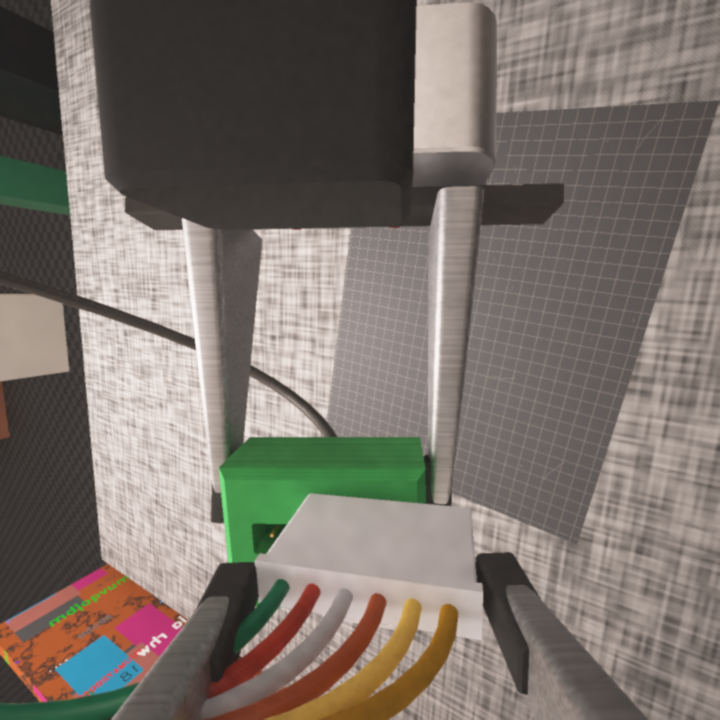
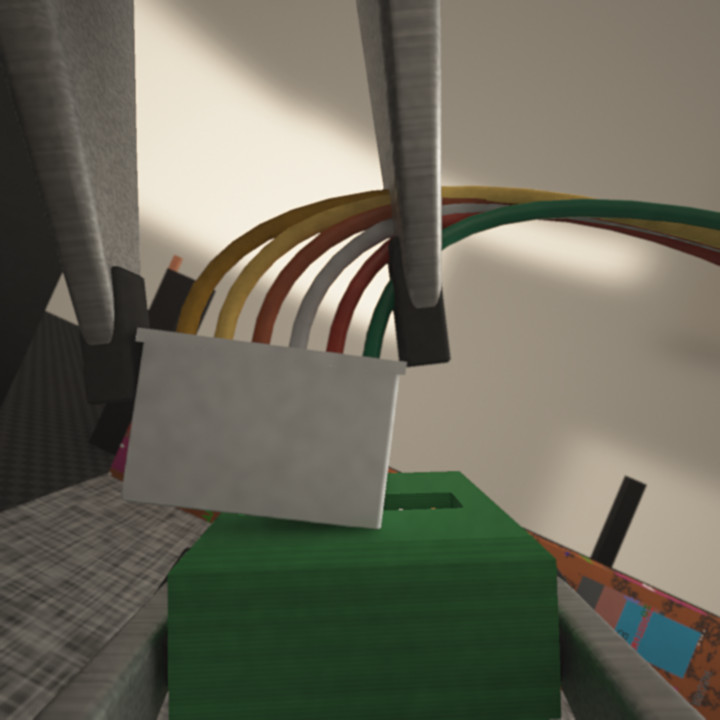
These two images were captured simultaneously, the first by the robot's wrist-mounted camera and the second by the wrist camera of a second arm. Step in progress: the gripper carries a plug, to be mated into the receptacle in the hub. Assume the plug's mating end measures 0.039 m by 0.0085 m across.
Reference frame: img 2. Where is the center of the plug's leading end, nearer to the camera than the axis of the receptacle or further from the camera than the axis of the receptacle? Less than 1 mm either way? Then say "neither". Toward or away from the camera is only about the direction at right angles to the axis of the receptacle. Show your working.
Img 2: leading end at [257, 506], receptacle at [351, 503]
Img 1: leading end at [386, 516], receptacle at [327, 540]
Let g be the gap along the axis, d the offset away from img 2's camera, and s the offset to the right in img 2
s ≈ -16.0 mm
In img 2 it looks -0.1 mm out along the axis: 0.95 g + 0.32 d + 0.04 s = -0.1
In img 1 it looks -8.7 mm out along the axis: 0.58 g + 0.75 d + 0.31 s = -8.7
Solving: g = 3.0 mm, d = -7.3 mm
So: nearer
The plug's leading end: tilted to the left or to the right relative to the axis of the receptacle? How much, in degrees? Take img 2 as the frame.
left, 8°
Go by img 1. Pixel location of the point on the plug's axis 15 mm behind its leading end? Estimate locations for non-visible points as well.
[373, 557]
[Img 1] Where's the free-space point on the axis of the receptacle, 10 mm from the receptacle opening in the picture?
[320, 568]
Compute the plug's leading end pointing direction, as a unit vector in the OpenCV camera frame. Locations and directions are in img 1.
[0.23, -0.18, 0.96]
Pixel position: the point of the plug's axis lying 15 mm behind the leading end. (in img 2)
[270, 412]
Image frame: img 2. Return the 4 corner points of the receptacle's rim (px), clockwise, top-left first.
[249, 498], [451, 492], [464, 507], [237, 515]
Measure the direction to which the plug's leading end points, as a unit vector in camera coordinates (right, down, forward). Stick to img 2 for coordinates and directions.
[-0.13, 0.99, -0.04]
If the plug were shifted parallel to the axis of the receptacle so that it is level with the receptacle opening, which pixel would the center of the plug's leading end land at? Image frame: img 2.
[257, 525]
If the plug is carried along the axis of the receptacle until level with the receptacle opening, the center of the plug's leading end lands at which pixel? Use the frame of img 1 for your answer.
[386, 509]
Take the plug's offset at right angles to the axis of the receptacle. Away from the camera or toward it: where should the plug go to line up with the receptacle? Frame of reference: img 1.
Away from it
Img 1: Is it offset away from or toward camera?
Toward
